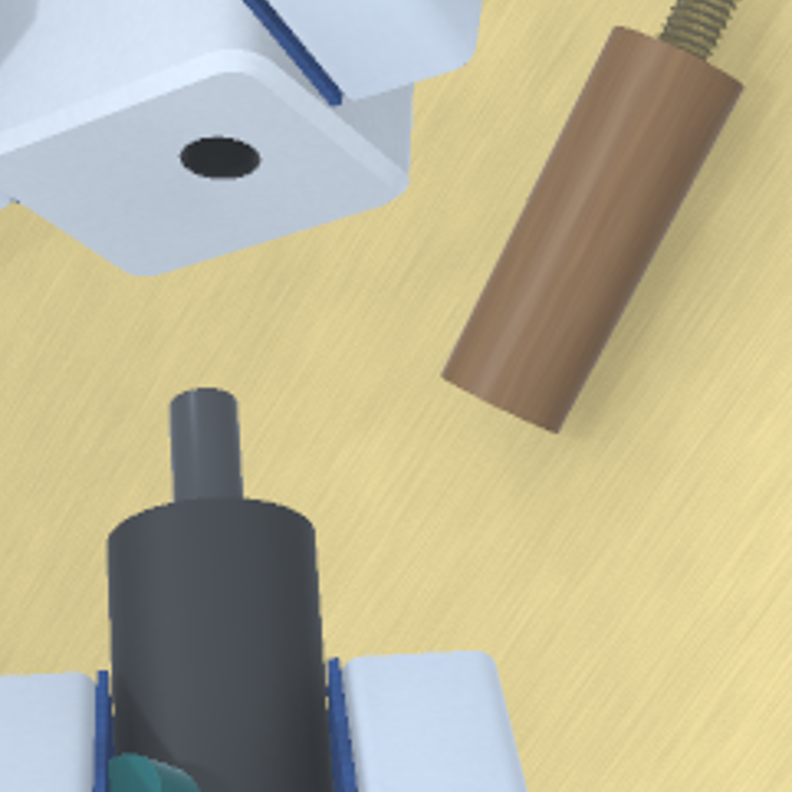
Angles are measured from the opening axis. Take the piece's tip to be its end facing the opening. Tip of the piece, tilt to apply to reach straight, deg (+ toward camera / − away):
2°
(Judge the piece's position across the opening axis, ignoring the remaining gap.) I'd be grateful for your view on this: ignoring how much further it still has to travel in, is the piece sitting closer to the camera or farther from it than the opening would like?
farther
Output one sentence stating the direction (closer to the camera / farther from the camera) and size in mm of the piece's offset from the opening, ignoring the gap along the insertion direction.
The piece is 1.9 mm farther from the camera.
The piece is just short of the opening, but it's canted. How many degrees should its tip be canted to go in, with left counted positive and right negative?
-7°
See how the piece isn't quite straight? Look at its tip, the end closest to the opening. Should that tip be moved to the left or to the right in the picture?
Right
